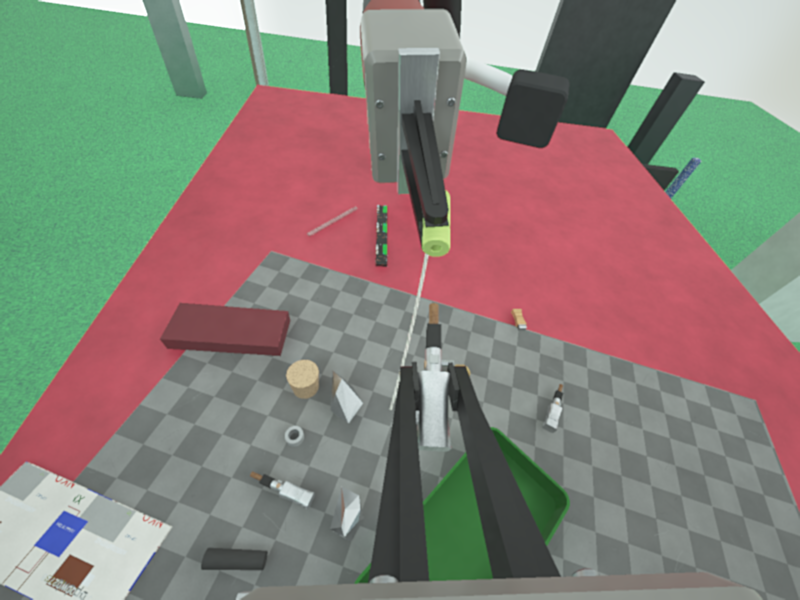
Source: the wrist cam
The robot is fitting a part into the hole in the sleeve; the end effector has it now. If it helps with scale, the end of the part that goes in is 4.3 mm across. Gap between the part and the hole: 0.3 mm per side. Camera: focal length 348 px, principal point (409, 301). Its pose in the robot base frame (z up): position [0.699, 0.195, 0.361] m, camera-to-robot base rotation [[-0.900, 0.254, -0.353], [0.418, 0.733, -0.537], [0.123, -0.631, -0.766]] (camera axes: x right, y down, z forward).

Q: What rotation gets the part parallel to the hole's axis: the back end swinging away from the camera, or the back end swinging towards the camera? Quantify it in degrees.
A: 2° towards
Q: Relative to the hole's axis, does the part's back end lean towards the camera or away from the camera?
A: away
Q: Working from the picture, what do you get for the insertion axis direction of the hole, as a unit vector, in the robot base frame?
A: [-0.46, -0.88, 0.15]
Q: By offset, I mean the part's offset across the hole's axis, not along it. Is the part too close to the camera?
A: No.
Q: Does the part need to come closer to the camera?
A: Yes.
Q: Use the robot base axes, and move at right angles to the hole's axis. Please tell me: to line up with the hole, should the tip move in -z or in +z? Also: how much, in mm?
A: 5 mm +z
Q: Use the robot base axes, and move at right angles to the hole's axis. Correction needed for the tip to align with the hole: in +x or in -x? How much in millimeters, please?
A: 1 mm +x
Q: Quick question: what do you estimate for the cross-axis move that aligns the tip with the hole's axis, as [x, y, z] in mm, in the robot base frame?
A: [0.9, 0.4, 5.4]
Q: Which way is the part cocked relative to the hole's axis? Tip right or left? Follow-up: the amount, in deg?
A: 1° left
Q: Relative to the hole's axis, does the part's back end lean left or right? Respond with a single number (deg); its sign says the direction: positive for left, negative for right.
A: -1
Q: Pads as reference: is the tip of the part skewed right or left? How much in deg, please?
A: 4° right
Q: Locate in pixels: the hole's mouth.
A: (435, 248)
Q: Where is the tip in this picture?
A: (433, 305)
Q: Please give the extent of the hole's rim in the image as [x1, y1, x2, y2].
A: [430, 245, 441, 251]
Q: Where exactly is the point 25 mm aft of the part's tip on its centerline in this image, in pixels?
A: (433, 358)
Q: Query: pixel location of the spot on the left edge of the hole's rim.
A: (430, 248)
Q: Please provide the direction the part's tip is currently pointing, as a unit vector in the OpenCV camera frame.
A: [0.04, -0.87, 0.49]
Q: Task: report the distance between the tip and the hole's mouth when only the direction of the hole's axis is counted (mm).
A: 28
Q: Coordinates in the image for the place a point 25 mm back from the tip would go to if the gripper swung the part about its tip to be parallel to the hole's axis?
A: (432, 357)
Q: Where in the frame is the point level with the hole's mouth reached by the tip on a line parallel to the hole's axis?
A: (435, 255)
